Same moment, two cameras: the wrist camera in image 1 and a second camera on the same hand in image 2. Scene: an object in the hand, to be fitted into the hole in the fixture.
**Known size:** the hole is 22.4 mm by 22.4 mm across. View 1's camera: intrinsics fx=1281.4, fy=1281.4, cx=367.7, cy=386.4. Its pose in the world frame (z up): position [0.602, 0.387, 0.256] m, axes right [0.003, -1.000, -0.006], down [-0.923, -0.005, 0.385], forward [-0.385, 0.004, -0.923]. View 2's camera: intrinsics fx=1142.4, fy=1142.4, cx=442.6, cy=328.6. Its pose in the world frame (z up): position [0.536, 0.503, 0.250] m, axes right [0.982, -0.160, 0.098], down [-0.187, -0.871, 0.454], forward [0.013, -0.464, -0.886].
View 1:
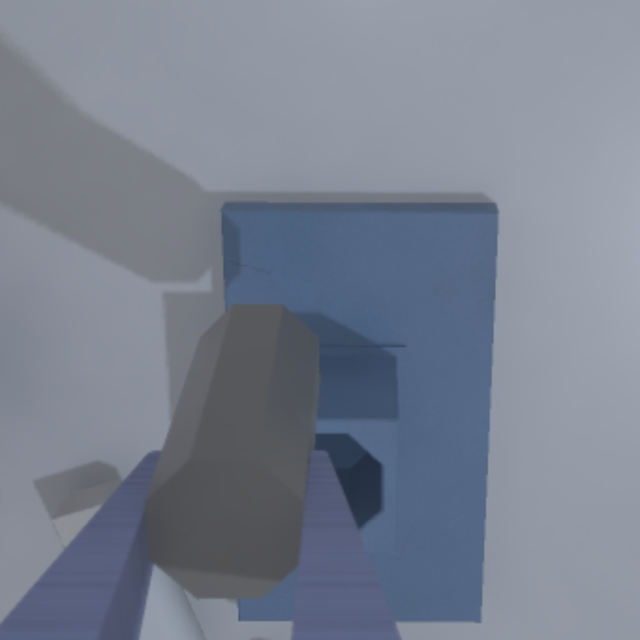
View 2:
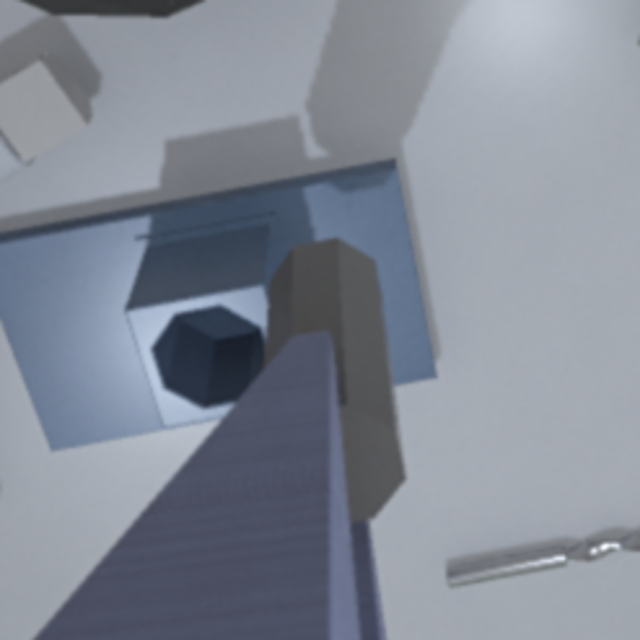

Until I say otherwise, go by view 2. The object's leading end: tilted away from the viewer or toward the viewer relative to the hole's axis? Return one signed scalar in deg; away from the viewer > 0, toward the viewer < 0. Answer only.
-1
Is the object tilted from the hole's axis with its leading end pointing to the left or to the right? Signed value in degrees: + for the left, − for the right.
0
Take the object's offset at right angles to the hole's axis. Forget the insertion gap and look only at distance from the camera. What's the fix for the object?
Move it away from the camera.
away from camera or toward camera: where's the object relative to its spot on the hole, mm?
toward camera, 18.3 mm
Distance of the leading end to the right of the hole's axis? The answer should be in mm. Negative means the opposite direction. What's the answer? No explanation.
+21.8
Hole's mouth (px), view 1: [322, 488]
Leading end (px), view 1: [260, 360]
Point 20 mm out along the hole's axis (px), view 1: [318, 540]
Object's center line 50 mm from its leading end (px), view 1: [234, 486]
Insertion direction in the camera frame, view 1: [0.01, -0.39, 0.92]
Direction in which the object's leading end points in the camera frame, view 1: [0.00, -0.38, 0.92]
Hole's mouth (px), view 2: [212, 358]
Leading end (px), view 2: [327, 289]
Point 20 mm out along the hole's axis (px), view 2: [203, 408]
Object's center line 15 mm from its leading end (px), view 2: [328, 323]
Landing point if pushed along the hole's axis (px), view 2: [326, 286]
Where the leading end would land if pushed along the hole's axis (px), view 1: [260, 358]
